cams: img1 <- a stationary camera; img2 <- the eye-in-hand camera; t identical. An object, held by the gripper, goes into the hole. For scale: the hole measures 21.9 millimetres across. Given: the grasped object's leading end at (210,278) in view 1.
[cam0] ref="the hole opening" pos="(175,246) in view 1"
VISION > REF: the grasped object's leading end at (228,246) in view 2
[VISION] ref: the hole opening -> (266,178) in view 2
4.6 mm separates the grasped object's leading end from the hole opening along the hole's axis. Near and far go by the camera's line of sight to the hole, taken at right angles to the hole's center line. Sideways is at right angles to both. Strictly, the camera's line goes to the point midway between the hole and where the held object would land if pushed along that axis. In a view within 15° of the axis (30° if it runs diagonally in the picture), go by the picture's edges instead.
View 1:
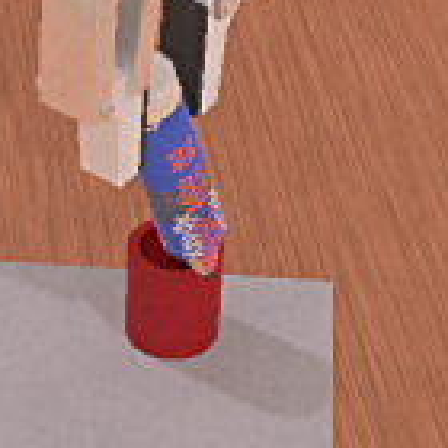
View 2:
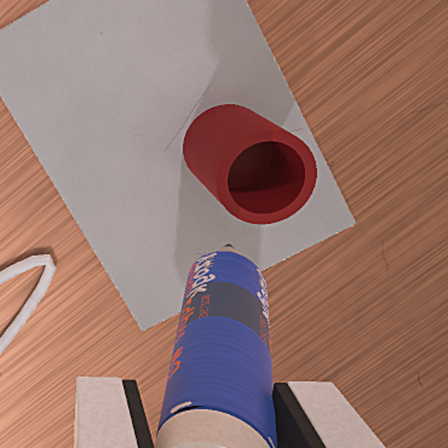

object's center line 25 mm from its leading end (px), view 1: (193,230)
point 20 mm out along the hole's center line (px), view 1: (177,192)
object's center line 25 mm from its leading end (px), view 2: (226,286)
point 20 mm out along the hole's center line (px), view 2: (300,205)
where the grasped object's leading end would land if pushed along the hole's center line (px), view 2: (223,239)
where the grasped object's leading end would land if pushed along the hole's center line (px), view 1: (209,290)
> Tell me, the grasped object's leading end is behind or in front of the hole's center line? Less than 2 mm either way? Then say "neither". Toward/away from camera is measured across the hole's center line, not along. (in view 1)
in front
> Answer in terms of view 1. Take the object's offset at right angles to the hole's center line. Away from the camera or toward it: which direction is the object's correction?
Away from the camera.
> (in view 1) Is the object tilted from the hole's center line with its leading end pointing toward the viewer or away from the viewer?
away
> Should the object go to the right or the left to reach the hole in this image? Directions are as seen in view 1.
The left
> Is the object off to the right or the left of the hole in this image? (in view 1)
The right
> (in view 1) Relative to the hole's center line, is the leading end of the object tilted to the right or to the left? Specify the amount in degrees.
13 degrees right
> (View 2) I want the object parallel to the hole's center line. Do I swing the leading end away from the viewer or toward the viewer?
toward
